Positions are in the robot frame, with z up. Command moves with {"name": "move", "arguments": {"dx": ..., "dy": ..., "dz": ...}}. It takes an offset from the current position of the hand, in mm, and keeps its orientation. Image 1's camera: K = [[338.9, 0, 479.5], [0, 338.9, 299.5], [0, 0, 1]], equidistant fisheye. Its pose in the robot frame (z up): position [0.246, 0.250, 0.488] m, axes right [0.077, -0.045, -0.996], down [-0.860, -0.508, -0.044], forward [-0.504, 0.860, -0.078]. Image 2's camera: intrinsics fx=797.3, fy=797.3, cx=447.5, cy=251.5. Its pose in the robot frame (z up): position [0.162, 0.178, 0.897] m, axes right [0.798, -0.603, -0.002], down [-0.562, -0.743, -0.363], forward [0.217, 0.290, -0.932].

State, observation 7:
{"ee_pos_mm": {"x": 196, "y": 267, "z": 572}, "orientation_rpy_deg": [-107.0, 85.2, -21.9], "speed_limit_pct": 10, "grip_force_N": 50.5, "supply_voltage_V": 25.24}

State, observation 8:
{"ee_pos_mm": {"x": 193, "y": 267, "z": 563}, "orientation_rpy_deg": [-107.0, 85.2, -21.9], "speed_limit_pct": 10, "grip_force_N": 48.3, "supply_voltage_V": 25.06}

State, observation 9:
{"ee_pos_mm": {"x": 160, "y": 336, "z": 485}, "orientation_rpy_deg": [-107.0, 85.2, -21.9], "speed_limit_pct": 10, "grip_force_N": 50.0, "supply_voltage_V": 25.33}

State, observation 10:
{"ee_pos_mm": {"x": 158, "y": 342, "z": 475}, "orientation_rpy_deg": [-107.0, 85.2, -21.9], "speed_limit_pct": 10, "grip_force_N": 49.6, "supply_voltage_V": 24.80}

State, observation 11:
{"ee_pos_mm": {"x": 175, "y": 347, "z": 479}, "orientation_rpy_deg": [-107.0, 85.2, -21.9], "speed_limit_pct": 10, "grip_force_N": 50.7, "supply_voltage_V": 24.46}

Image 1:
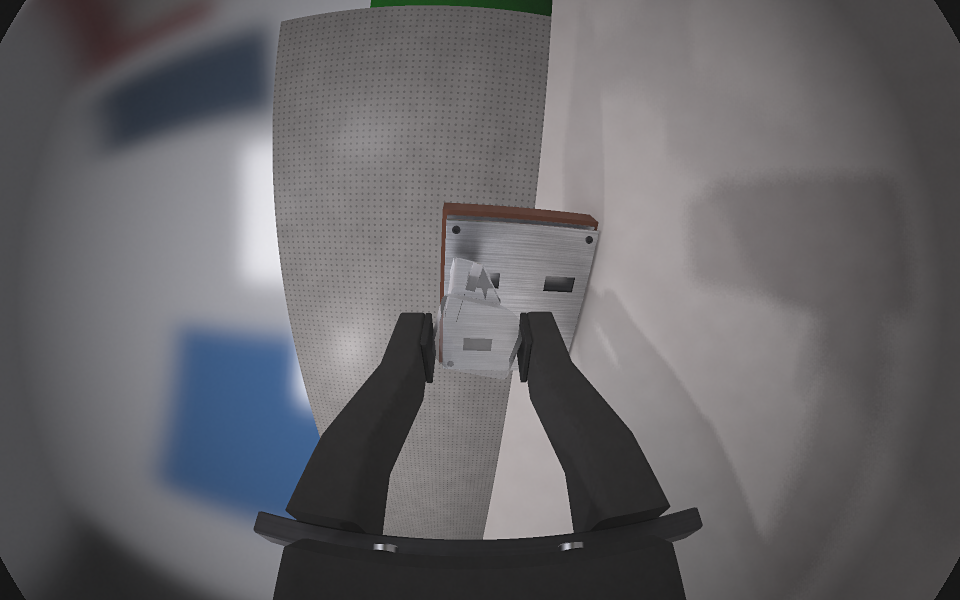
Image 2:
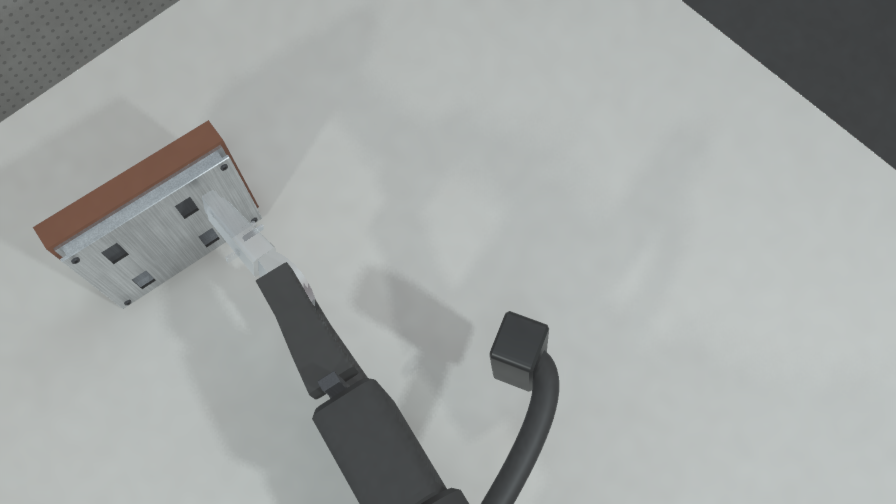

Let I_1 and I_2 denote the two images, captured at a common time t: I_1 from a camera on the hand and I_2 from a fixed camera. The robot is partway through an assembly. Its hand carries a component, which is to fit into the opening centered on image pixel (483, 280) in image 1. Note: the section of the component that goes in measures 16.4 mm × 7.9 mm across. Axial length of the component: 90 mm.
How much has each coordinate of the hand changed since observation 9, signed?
{"x": 15, "y": 11, "z": -6}

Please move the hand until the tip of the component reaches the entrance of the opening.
{"name": "move", "arguments": {"dx": -12, "dy": 9, "dz": -11}}

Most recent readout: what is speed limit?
10%

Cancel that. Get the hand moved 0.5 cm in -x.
{"name": "move", "arguments": {"dx": -5, "dy": 0, "dz": 0}}
